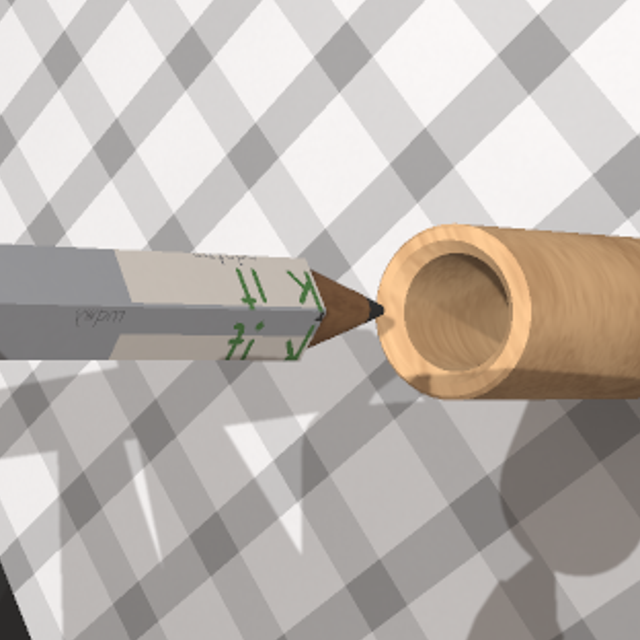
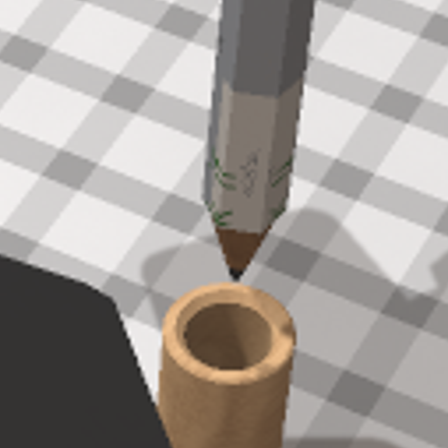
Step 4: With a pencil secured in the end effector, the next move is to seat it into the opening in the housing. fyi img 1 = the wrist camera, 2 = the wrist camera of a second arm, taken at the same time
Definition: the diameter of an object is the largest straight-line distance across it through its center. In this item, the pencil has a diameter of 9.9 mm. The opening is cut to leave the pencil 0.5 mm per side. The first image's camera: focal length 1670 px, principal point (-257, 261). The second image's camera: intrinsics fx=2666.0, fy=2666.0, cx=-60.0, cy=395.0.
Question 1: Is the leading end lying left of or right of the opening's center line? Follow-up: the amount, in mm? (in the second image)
0 mm
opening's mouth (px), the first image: (447, 311)
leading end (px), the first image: (380, 310)
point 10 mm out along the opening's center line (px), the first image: (375, 309)
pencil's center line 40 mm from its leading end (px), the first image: (35, 301)
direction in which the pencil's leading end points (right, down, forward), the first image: [0.86, 0.03, 0.52]
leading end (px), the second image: (235, 278)
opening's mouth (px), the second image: (229, 330)
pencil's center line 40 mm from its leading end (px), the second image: (264, 31)
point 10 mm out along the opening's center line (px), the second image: (235, 275)
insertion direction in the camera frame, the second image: [0.01, 0.63, 0.77]
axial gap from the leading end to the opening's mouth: 9 mm
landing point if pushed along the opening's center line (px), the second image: (229, 330)
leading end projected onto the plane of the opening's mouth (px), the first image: (447, 312)
